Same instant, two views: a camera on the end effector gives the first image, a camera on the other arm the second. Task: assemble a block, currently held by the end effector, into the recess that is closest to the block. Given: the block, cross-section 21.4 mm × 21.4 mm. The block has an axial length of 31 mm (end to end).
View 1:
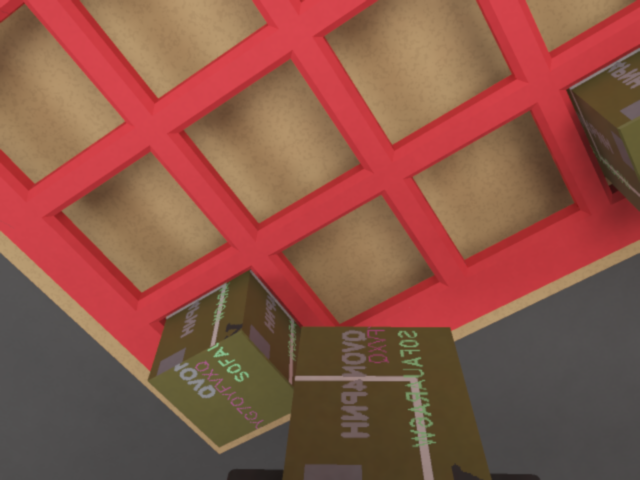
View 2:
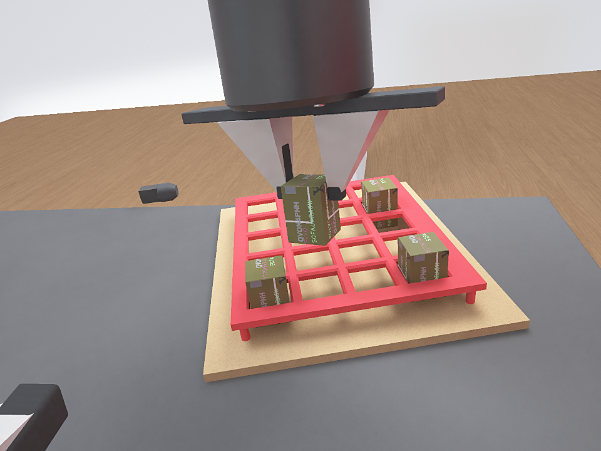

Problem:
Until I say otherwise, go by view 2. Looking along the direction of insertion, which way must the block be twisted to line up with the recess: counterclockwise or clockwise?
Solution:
counterclockwise
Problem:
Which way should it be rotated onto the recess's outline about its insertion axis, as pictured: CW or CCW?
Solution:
CCW
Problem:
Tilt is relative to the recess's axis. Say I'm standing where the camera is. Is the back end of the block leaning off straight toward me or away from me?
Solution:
Away
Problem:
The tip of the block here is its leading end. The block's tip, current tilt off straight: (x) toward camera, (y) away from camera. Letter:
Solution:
x
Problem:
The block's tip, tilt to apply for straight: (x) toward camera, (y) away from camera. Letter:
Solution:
y
